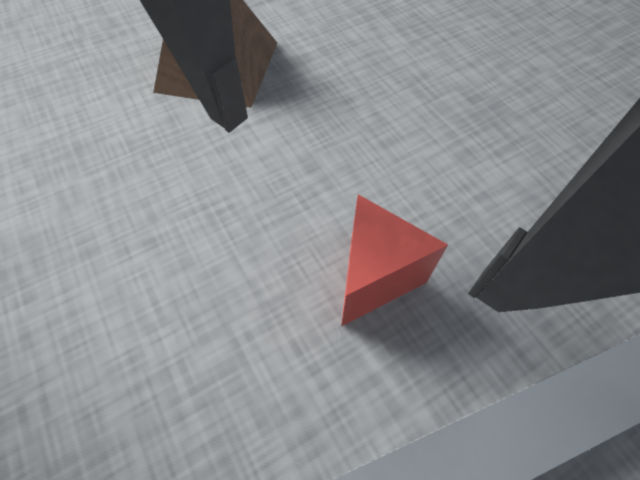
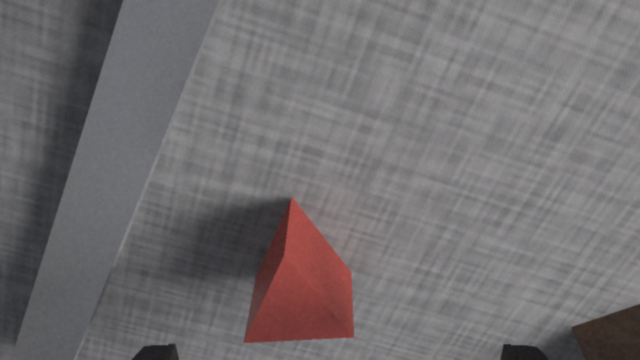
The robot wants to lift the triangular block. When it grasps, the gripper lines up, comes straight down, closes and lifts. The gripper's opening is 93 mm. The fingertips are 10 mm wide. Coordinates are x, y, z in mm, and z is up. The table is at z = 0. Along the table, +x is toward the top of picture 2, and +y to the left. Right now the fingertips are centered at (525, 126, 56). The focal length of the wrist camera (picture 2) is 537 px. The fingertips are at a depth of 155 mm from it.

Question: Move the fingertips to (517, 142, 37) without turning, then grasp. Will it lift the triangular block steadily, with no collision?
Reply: No.

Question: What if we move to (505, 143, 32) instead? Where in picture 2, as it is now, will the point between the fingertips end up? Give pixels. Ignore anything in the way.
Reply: (287, 337)
